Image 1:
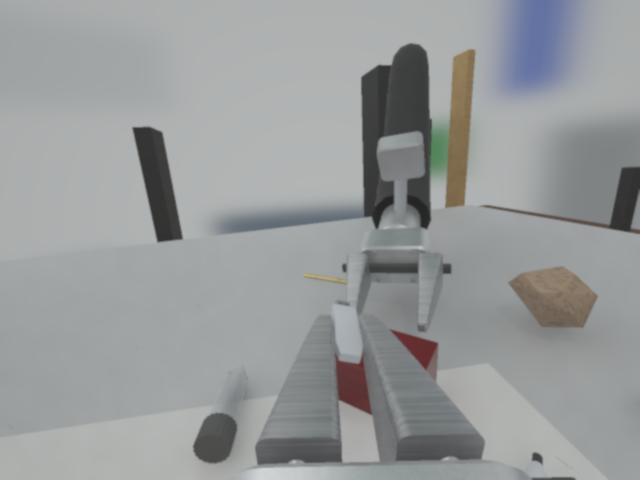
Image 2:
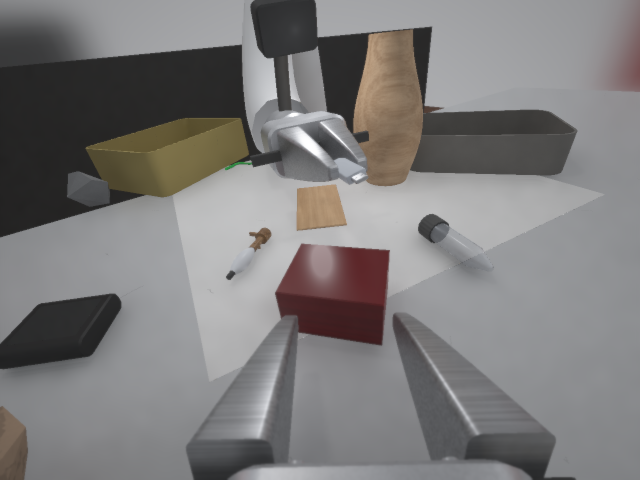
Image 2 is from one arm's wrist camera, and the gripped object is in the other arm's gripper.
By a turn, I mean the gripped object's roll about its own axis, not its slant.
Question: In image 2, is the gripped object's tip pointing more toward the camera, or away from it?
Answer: toward

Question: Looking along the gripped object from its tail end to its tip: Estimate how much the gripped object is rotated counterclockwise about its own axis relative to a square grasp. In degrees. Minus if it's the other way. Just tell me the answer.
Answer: -13.8
